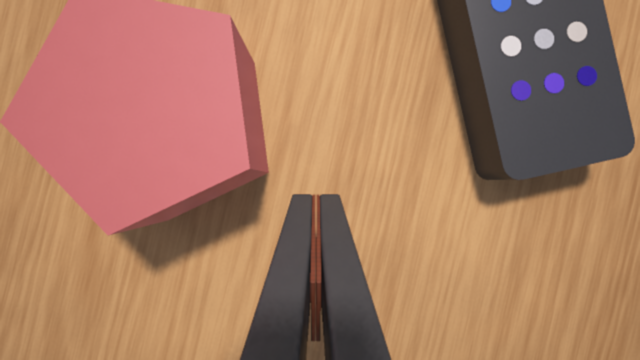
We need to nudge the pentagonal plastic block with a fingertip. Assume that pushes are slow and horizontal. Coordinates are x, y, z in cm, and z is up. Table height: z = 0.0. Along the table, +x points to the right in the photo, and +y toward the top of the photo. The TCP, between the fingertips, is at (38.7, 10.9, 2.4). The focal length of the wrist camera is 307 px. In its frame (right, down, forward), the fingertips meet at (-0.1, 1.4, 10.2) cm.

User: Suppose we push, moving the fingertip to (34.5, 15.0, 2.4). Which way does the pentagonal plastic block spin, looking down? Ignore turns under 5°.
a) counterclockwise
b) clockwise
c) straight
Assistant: a
